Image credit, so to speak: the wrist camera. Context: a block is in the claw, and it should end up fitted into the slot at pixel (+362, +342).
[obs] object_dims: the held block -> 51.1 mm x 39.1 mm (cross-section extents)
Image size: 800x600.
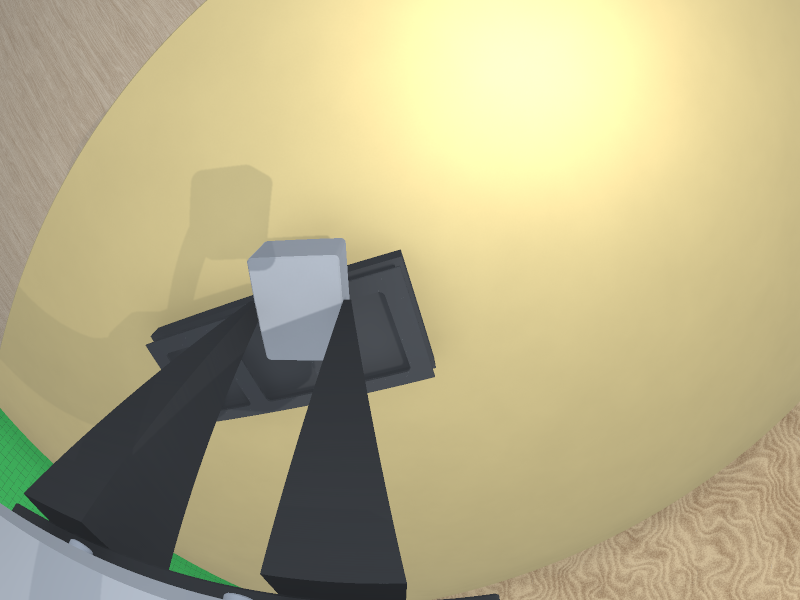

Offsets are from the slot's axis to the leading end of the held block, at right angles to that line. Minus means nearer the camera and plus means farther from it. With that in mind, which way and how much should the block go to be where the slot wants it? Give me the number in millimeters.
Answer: +28.2 mm
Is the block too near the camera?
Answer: Yes
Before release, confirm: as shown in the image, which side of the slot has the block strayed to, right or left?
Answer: Left
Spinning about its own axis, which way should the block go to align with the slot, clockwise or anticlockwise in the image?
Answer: It should go anticlockwise.
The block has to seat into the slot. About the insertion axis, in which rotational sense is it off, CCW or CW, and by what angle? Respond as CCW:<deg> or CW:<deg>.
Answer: CW:16
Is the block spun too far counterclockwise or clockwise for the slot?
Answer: Clockwise
